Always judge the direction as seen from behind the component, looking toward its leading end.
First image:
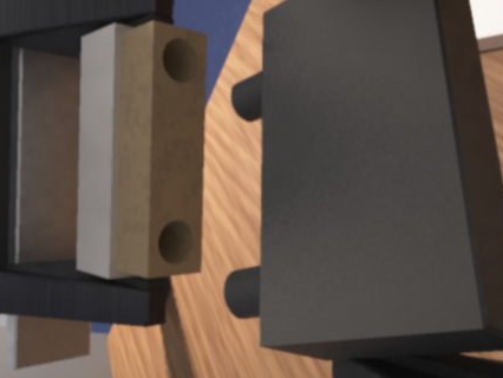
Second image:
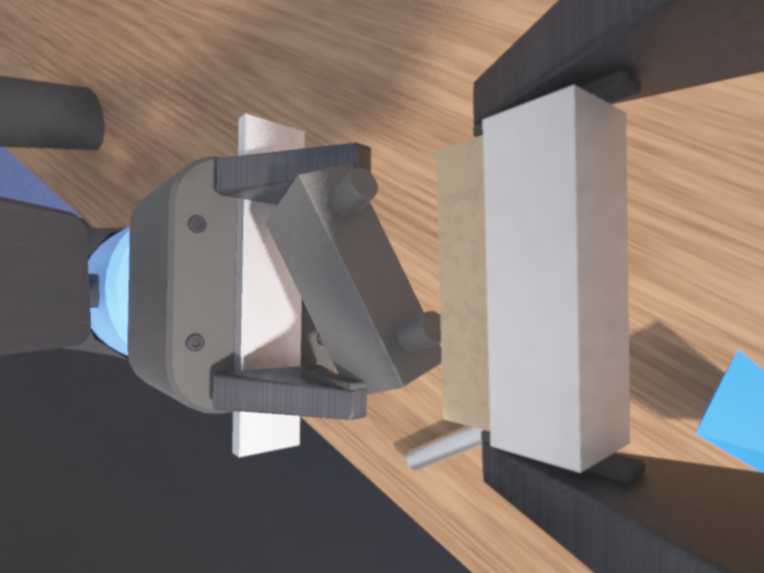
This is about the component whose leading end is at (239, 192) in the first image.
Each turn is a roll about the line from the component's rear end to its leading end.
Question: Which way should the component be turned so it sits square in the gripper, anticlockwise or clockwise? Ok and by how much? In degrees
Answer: 23° anticlockwise

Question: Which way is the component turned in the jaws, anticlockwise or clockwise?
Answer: Clockwise
